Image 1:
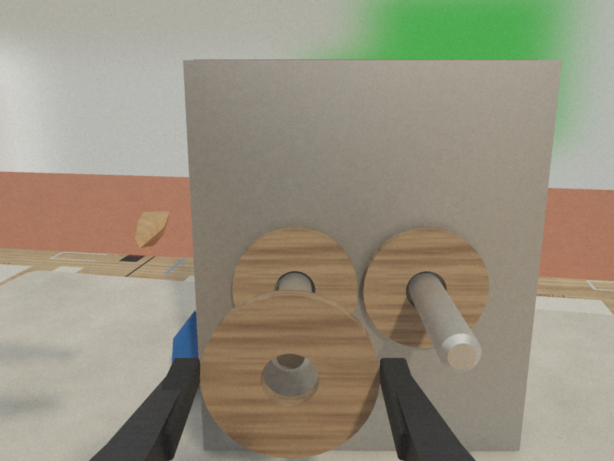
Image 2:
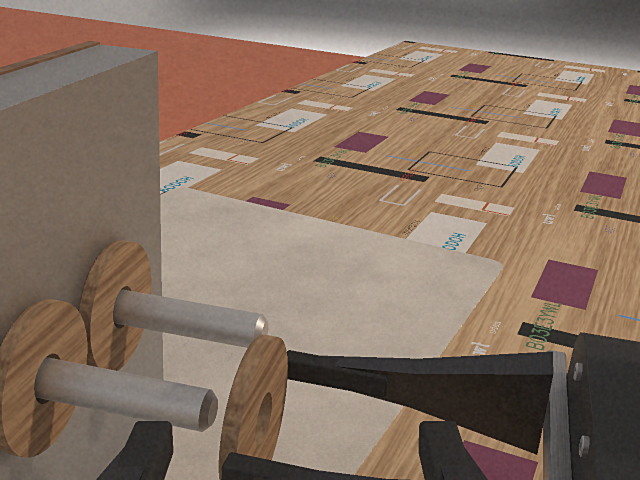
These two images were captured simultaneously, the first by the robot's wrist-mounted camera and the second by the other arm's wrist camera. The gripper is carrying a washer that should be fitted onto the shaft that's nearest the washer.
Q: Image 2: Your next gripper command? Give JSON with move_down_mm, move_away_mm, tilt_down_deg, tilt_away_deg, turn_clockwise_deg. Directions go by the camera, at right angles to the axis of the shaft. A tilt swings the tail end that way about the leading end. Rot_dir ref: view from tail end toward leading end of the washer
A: {"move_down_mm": 0.8, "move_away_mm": 0.2, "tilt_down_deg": 0, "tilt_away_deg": 0, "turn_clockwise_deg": 0}

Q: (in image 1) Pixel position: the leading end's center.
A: (290,371)

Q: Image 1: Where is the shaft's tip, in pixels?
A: (290,356)

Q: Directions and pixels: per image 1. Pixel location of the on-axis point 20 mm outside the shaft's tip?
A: (288,393)

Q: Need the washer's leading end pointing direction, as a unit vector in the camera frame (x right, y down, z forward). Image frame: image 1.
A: [0.01, -0.25, 0.97]

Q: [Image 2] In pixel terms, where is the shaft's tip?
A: (213,411)

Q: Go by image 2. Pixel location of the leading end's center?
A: (247,415)

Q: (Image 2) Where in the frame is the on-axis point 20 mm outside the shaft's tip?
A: (280,425)

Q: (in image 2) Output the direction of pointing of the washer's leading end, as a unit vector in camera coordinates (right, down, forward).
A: [-0.97, -0.15, 0.21]

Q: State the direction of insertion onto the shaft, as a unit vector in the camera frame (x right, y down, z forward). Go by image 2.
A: [-0.97, -0.15, 0.20]

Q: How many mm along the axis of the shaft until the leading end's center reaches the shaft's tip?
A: 10 mm

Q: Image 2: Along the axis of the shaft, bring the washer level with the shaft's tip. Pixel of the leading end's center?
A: (213,408)

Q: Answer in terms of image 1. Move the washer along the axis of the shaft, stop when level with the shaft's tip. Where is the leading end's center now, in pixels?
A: (291,353)
